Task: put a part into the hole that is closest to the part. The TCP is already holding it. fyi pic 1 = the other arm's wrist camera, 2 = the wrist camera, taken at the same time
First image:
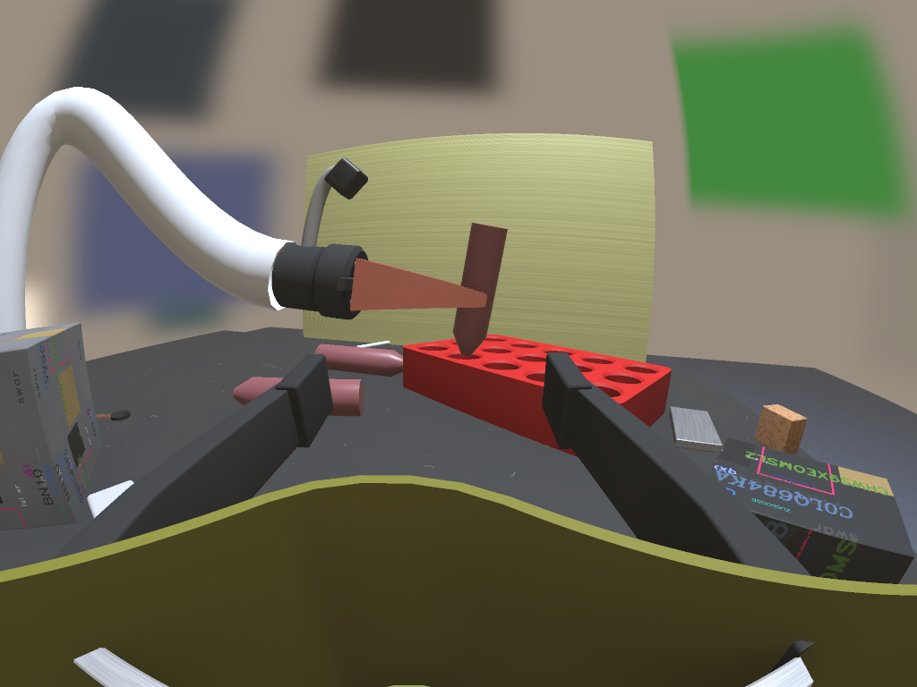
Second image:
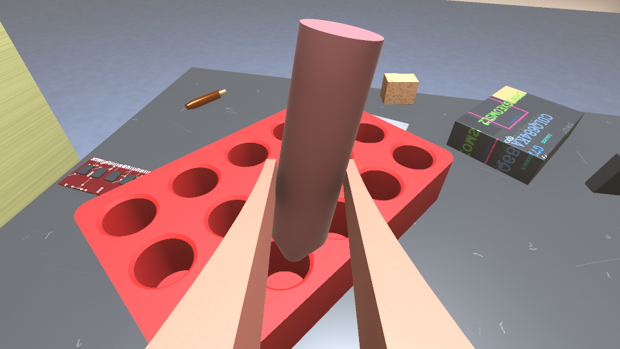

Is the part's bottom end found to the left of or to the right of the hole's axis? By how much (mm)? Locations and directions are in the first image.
1.7 mm right
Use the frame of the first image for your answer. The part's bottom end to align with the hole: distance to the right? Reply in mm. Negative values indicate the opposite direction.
-1.7
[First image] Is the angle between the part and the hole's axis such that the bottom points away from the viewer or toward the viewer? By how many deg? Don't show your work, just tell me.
9 degrees away
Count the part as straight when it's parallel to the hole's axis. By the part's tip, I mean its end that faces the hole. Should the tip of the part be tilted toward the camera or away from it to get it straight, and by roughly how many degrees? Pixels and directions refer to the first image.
Toward the camera, 9°
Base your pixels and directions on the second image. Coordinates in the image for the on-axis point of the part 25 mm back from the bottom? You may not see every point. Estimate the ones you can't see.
[301, 217]
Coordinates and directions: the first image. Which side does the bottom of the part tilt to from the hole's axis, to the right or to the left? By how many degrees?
8 degrees left
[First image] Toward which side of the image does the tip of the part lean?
Left
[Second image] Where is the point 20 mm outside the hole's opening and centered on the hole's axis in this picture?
[280, 236]
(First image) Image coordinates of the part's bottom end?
[466, 353]
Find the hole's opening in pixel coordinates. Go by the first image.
[464, 355]
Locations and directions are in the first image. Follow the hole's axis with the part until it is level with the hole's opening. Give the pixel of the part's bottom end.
[465, 356]
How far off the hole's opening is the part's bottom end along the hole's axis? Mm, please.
3.2 mm
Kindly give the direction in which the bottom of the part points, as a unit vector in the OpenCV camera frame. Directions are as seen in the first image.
[-0.17, 0.93, 0.34]
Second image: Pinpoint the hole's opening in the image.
[281, 260]
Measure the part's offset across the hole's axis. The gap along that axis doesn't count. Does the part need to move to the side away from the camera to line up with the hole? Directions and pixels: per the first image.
Yes
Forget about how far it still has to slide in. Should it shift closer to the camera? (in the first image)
No
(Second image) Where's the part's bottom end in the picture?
[293, 254]
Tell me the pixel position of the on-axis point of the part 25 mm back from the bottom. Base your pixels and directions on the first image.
[471, 325]
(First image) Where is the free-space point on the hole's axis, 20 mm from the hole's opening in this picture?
[464, 332]
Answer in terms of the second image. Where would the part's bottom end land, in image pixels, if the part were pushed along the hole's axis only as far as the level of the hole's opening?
[293, 257]
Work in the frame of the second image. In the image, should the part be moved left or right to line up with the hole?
Left
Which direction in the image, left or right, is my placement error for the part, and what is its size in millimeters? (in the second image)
Right, 6.0 mm
